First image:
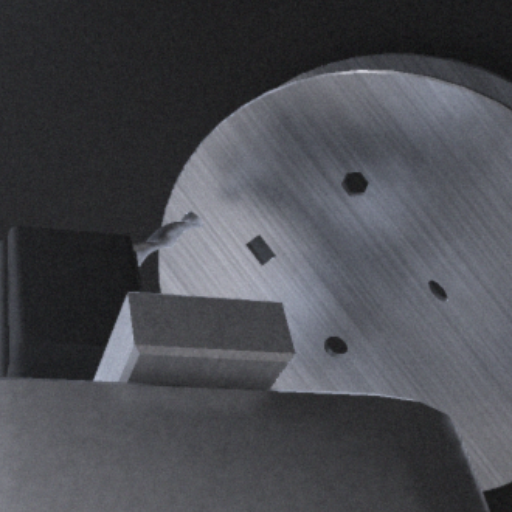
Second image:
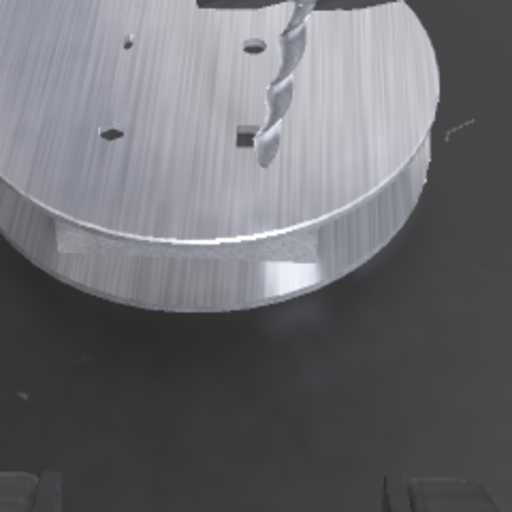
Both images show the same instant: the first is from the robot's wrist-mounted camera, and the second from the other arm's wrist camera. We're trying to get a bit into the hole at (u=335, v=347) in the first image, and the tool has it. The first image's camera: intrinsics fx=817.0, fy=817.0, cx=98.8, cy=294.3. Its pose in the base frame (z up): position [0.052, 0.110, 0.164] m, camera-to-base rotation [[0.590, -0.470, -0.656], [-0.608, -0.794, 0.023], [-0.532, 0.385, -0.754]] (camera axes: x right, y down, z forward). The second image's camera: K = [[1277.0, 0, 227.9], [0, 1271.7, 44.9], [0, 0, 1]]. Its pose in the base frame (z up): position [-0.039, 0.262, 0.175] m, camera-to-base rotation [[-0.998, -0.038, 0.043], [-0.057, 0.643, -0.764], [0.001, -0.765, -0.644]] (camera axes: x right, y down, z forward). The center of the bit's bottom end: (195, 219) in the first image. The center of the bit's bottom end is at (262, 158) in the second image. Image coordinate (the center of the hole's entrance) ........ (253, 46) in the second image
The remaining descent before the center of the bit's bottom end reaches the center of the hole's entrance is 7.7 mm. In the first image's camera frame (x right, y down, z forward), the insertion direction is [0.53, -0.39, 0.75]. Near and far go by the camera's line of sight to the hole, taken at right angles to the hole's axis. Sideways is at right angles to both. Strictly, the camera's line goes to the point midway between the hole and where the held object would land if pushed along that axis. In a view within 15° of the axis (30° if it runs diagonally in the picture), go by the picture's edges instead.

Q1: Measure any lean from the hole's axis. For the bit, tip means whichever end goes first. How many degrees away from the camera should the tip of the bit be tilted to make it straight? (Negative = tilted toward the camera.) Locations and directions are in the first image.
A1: 8°
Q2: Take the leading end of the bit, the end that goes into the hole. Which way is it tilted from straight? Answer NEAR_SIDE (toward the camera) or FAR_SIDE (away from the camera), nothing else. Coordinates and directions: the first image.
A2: NEAR_SIDE
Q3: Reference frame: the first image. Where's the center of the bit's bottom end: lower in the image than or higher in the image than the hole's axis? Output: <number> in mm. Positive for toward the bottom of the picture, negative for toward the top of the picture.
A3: -37.6
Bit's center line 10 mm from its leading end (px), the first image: (165, 237)
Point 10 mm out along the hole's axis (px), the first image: (319, 369)
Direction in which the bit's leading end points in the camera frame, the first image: [0.65, -0.41, 0.65]
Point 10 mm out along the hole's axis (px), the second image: (254, 4)
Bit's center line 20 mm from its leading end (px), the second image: (283, 73)
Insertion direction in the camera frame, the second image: [0.00, 0.77, 0.64]
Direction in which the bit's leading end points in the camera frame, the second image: [-0.14, 0.71, 0.68]
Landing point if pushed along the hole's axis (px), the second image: (261, 190)
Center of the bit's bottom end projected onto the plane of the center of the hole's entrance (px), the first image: (212, 207)
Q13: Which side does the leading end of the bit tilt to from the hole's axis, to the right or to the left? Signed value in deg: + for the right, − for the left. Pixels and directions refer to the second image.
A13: -8
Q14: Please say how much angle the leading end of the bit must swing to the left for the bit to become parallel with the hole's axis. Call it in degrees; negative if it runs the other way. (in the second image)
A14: -8
